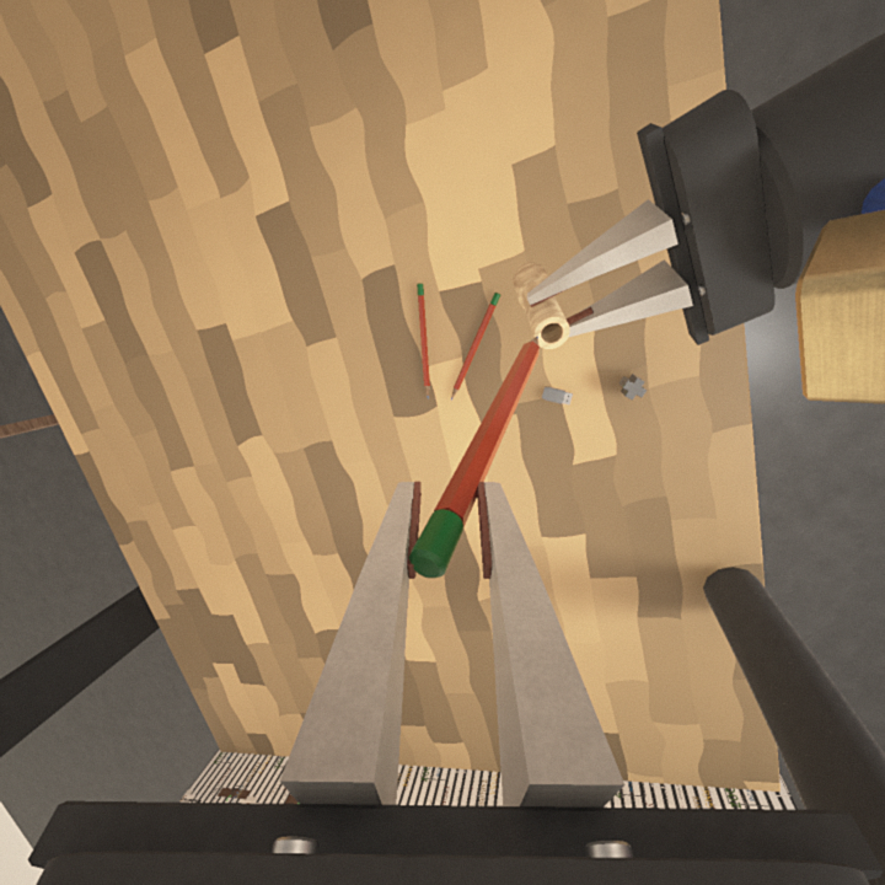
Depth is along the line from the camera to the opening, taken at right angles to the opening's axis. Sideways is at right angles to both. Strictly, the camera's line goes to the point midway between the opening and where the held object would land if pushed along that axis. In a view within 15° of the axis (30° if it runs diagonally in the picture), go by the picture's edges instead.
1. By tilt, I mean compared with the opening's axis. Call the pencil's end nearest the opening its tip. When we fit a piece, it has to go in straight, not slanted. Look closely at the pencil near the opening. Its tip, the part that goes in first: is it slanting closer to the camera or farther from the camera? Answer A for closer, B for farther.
B
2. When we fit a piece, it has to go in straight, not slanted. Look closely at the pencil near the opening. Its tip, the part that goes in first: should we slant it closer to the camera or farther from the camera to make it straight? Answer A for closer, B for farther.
A
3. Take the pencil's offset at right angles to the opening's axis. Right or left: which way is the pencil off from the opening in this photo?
It's off to the left.
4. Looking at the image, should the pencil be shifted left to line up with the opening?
No
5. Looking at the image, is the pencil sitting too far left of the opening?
Yes
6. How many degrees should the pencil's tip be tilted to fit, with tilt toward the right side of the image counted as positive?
-14°
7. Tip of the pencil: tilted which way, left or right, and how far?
14° to the right
